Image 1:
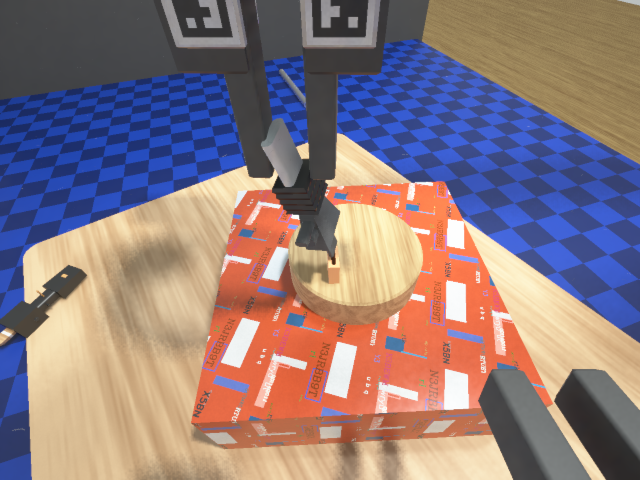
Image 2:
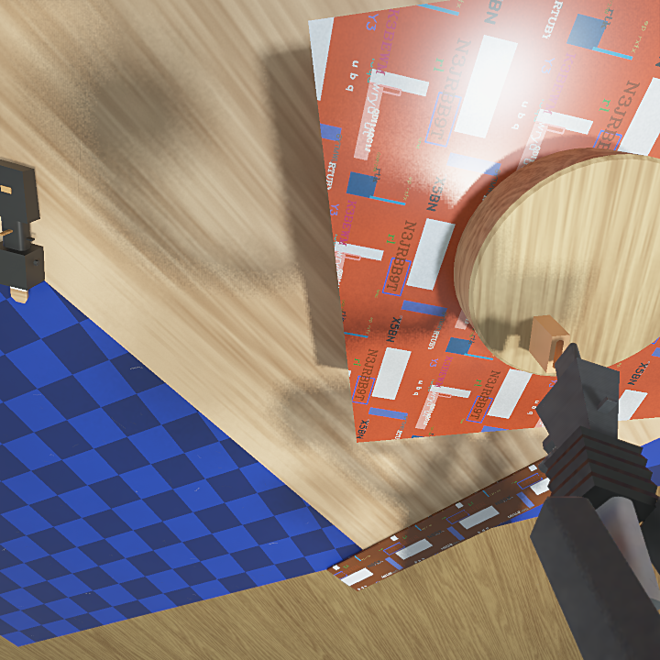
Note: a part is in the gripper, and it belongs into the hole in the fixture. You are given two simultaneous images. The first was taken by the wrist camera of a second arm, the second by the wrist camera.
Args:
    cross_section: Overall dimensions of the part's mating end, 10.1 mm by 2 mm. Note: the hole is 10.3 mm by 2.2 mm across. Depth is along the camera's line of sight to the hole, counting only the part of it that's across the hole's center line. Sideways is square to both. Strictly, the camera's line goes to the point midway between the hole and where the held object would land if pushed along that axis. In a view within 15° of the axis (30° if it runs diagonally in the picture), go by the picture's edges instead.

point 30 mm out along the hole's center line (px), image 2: (617, 420)
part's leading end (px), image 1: (333, 248)

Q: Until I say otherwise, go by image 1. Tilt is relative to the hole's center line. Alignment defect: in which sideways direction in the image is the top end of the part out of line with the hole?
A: Left

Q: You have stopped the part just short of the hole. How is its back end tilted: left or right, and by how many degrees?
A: Left, 16°

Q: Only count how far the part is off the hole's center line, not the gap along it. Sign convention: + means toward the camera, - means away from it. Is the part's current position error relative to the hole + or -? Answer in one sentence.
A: The error is -.

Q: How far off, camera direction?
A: 2.0 mm too far from the camera.
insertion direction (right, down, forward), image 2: [0.00, -0.48, 0.88]
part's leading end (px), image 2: (565, 354)
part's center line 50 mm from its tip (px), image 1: (294, 175)
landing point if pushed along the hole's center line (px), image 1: (333, 253)
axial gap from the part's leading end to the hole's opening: 0.33 cm
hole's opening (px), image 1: (333, 256)
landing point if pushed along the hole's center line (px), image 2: (560, 348)

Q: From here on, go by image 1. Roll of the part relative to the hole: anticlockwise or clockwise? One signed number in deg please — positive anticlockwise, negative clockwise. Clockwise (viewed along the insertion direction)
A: -19

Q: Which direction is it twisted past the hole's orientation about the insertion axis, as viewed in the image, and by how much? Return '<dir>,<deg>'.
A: clockwise,19
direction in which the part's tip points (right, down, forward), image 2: [0.28, -0.58, 0.76]

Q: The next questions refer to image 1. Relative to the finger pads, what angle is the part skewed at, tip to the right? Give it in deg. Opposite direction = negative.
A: +16

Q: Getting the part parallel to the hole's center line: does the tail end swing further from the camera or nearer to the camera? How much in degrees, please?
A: further, 8 deg
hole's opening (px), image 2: (558, 354)
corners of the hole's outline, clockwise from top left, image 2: (556, 340), (564, 339), (559, 368), (552, 368)
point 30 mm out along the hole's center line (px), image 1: (333, 210)

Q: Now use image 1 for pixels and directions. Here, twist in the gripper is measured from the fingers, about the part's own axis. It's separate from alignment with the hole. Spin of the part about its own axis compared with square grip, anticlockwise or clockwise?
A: clockwise
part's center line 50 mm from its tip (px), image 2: (603, 508)
